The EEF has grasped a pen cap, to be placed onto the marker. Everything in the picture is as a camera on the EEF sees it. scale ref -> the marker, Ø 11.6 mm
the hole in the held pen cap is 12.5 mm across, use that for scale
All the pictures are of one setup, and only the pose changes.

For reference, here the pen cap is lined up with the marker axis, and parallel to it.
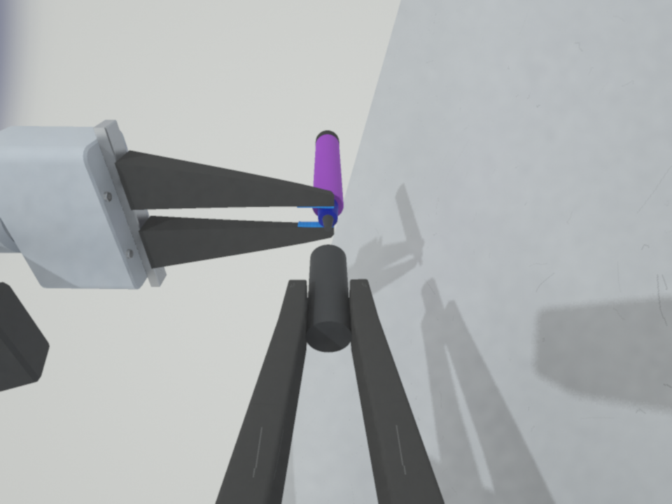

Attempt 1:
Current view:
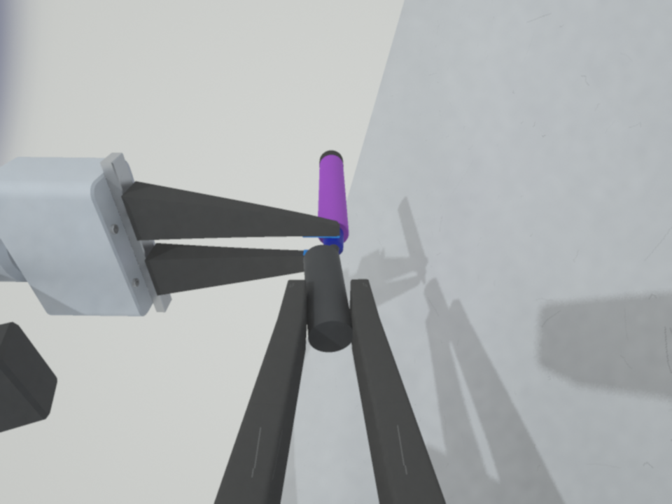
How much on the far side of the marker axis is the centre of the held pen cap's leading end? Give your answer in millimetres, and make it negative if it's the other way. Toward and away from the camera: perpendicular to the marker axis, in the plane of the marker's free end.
-13
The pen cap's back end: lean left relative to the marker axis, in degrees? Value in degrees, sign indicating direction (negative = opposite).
-5
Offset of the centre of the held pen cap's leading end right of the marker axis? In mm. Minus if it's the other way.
-6
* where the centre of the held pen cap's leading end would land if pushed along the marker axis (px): (322, 238)

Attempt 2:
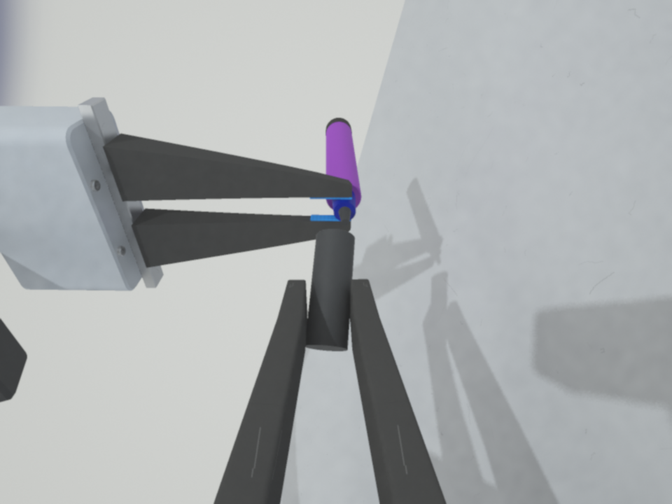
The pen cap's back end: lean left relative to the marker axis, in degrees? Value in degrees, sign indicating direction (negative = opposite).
7
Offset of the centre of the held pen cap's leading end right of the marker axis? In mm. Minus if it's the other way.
-5
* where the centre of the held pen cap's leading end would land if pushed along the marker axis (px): (335, 222)

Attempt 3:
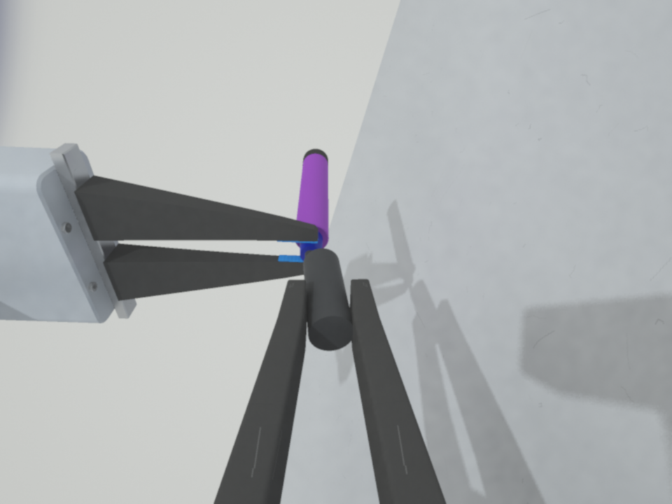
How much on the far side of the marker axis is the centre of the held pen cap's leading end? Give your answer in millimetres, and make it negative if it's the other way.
-4
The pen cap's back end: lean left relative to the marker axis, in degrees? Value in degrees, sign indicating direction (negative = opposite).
-5
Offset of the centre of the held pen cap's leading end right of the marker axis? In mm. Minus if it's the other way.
5
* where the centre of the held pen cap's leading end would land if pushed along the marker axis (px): (321, 260)

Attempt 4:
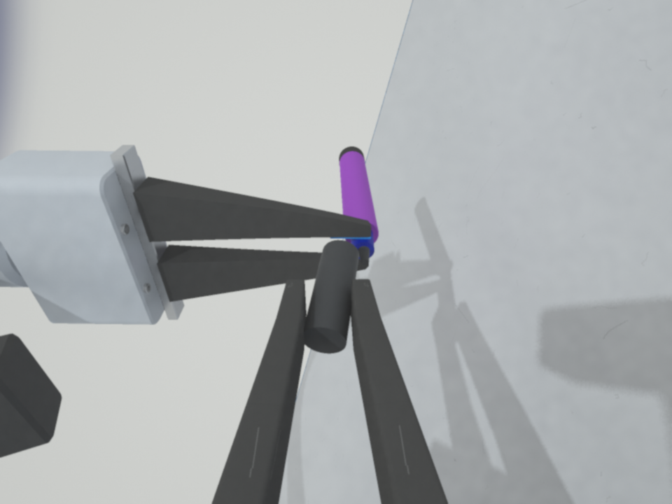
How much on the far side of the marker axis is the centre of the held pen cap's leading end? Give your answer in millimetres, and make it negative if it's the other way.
-8
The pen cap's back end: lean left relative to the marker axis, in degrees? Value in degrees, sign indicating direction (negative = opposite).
10
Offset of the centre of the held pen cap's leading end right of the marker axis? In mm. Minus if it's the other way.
-11
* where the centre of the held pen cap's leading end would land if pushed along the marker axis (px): (340, 250)

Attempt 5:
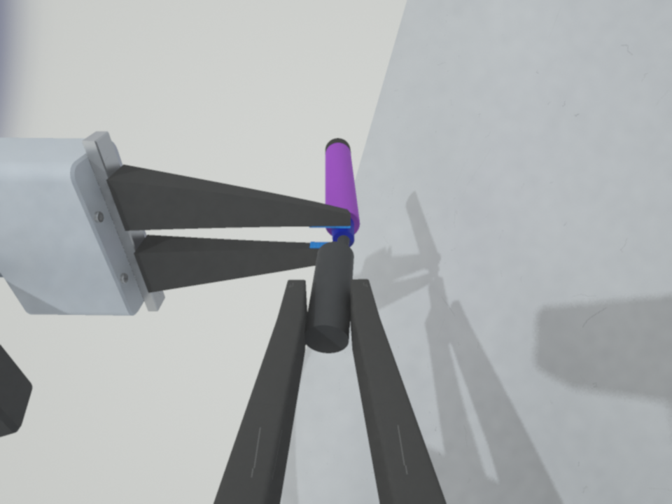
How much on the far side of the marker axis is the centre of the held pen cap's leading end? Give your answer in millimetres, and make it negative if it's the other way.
0
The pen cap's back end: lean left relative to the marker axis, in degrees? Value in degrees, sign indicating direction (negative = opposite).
6
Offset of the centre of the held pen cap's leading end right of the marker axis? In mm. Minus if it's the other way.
-4
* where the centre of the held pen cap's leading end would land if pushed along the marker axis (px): (335, 252)

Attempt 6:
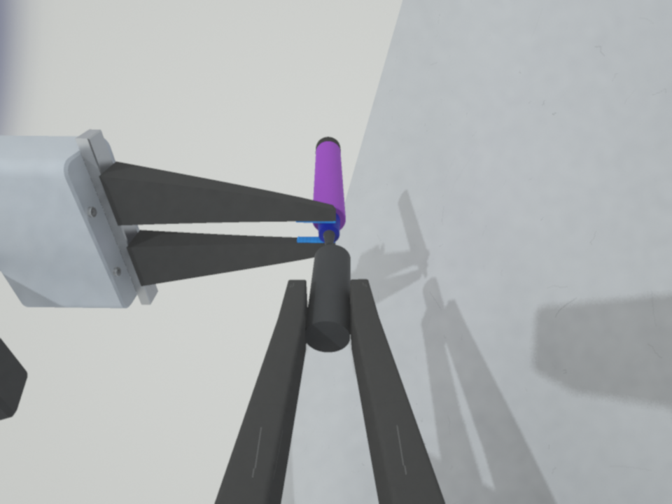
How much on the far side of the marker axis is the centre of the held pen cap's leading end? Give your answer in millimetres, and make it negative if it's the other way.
1
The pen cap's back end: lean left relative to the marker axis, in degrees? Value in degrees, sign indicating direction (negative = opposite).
3
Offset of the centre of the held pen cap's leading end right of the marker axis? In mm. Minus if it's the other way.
1
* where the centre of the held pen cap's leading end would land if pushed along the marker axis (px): (332, 246)

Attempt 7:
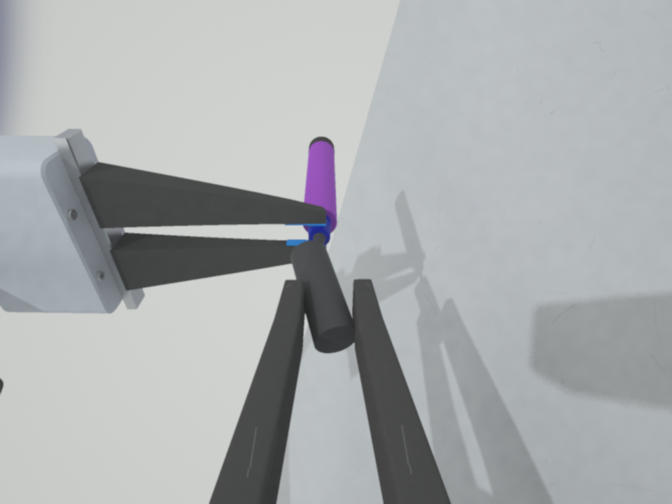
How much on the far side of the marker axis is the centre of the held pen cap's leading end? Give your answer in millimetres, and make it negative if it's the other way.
0
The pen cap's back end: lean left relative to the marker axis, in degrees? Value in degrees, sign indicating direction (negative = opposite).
-15
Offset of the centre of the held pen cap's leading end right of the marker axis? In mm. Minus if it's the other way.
-5
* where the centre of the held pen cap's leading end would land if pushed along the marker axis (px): (309, 248)
